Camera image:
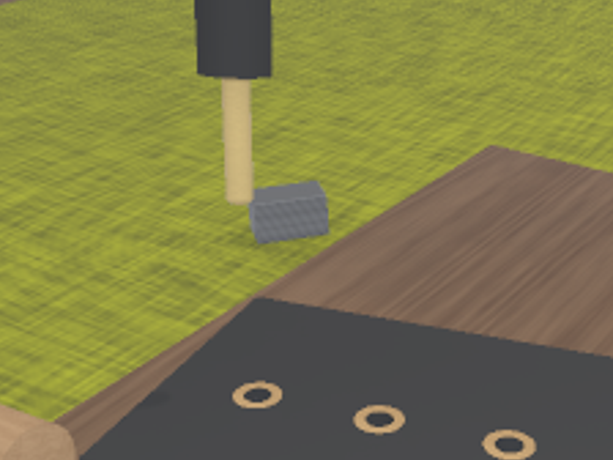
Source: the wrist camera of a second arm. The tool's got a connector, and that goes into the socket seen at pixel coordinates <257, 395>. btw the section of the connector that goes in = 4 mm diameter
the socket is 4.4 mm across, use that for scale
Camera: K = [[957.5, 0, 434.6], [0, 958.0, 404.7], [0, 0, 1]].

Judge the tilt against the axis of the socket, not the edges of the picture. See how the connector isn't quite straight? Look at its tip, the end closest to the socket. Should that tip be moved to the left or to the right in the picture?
Right
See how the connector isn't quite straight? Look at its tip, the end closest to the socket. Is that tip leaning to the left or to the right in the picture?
Left
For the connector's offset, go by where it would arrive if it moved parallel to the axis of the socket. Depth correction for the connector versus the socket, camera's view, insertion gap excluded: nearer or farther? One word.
nearer
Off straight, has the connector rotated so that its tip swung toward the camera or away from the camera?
Toward the camera
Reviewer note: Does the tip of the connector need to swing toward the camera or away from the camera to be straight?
The tip needs to swing 8° away from the camera.
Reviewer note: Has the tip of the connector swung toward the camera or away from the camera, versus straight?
The tip has swung 8° toward the camera.
